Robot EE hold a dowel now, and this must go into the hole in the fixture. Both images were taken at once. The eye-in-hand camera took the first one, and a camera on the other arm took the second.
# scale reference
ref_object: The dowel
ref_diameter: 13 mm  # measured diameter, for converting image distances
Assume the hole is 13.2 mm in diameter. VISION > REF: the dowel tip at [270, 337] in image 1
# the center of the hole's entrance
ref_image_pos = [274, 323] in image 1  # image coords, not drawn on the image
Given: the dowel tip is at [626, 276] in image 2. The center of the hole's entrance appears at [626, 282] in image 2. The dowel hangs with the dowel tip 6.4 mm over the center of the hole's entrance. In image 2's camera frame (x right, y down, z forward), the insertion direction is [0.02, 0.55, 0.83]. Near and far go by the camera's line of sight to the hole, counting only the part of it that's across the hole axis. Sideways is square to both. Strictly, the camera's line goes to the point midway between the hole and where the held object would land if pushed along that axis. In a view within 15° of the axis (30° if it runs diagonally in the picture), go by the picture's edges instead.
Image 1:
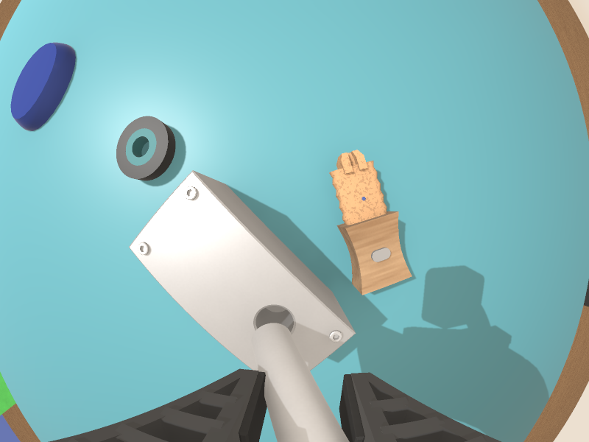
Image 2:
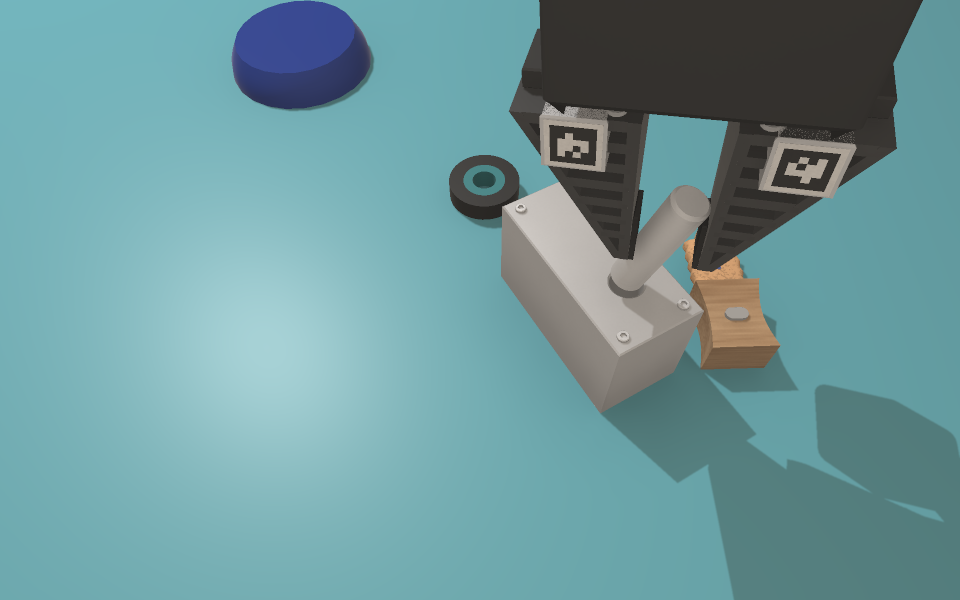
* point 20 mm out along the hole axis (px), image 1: [271, 355]
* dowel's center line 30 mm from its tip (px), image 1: [296, 406]
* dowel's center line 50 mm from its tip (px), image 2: [691, 202]
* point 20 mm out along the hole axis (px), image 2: [636, 249]
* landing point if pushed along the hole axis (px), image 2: [623, 286]
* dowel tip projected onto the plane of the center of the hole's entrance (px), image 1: [271, 329]
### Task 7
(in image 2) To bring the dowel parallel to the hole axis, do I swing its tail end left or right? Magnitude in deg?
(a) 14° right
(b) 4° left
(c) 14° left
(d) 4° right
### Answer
c
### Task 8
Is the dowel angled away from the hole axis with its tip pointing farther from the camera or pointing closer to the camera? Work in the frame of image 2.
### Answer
farther
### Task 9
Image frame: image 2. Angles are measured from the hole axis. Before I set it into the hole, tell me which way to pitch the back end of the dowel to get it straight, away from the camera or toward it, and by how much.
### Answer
Away from the camera by 4°
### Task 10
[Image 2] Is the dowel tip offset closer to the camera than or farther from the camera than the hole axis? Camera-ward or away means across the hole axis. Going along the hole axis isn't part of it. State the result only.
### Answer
closer
